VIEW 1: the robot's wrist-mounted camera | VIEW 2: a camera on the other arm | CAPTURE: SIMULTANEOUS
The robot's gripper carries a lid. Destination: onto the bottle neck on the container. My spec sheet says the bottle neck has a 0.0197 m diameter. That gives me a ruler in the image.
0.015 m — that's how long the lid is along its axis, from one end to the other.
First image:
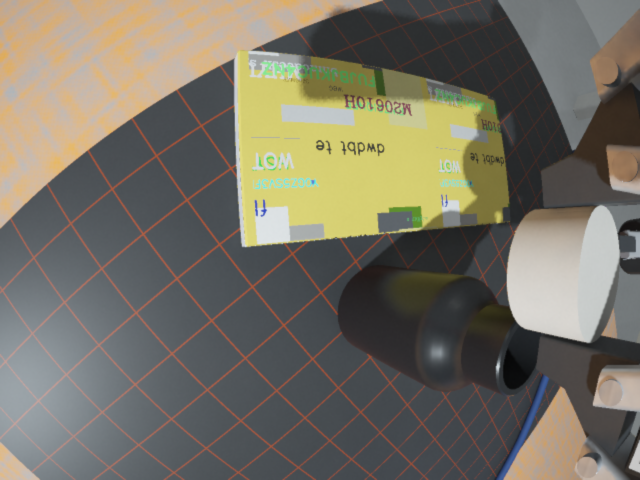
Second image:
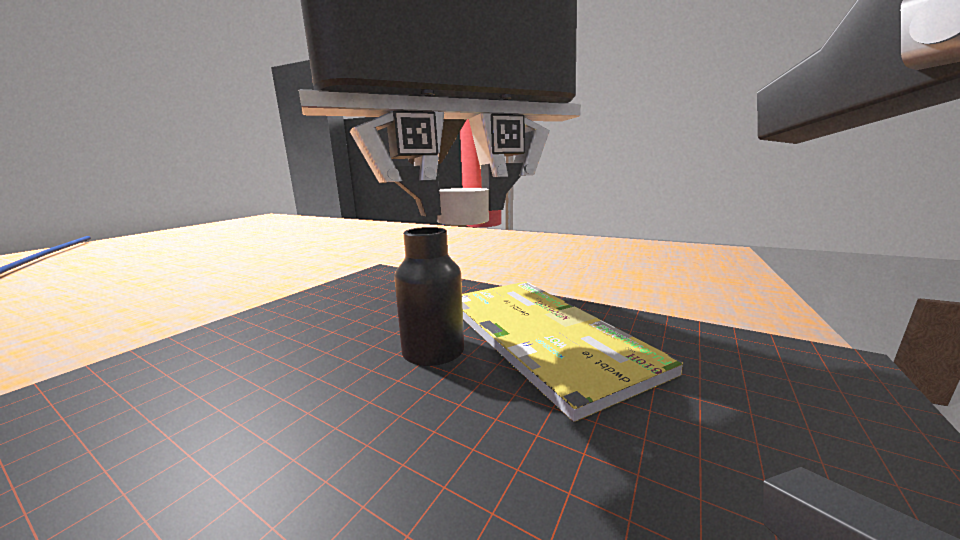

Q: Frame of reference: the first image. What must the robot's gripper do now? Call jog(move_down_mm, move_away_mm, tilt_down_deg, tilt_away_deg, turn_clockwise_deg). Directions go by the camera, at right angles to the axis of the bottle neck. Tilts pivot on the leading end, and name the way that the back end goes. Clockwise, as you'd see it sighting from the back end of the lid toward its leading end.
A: jog(18.0, 5.9, 0, 1, 0)
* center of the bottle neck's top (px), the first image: [523, 354]
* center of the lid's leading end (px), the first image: [538, 269]
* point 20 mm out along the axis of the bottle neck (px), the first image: [604, 376]
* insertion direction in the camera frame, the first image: [-0.40, -0.01, 0.92]
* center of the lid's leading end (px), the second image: [463, 221]
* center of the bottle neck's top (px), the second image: [425, 230]
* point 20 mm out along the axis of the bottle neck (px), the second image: [422, 185]
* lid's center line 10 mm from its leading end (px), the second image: [462, 199]
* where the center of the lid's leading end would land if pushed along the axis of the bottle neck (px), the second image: [463, 226]
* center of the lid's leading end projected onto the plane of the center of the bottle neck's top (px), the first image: [528, 268]

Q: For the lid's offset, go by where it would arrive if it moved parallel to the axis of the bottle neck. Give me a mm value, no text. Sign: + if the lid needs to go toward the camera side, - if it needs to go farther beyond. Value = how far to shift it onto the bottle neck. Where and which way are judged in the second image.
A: 6.6

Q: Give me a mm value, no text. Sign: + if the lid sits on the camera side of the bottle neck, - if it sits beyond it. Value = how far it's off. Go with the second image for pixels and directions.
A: -6.6
